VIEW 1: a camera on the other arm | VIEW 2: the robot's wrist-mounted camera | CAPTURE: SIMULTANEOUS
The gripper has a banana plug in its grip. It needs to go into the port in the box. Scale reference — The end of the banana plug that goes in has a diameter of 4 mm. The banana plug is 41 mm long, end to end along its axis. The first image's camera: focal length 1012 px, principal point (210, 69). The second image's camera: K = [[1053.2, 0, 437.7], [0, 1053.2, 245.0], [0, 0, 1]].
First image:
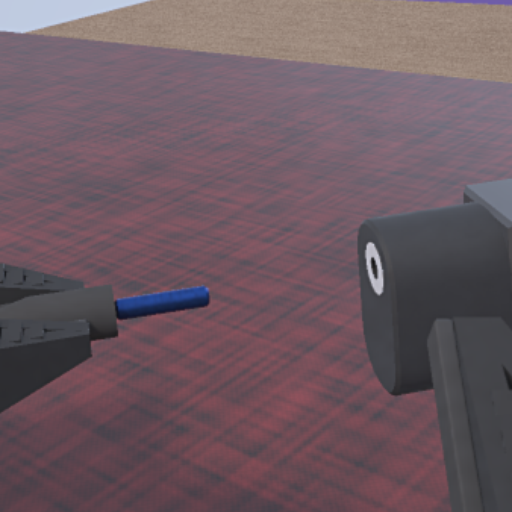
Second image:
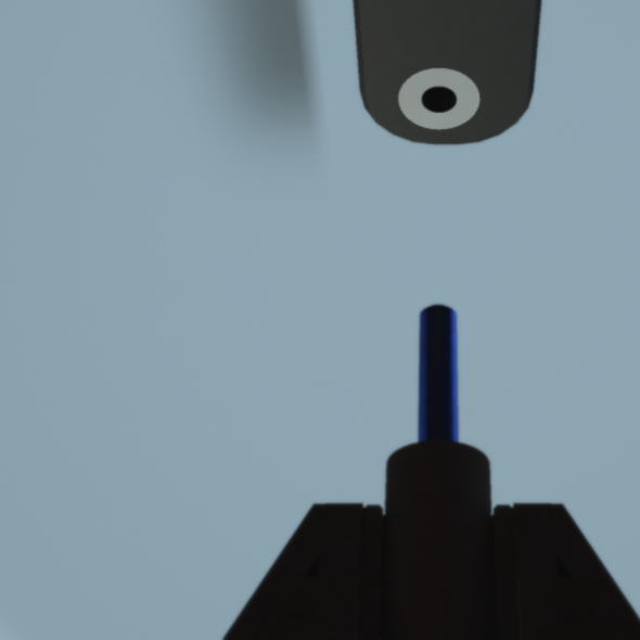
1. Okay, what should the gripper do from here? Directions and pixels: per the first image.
It's lined up and straight, so slide it straight in.
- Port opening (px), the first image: (374, 268)
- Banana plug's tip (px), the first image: (208, 295)
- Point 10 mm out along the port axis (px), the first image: (325, 276)
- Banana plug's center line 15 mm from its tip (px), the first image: (130, 307)
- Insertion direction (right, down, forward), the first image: [0.98, -0.13, 0.14]
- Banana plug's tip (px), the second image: (438, 311)
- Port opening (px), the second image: (439, 99)
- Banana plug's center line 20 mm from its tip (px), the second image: (438, 485)
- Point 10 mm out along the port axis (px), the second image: (439, 155)
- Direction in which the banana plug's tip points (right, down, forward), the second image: [0.00, -0.77, 0.64]
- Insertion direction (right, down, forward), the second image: [0.00, -0.76, 0.65]
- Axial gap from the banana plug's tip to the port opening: 33 mm
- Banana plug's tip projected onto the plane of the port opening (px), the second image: (438, 99)
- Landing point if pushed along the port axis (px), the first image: (374, 268)
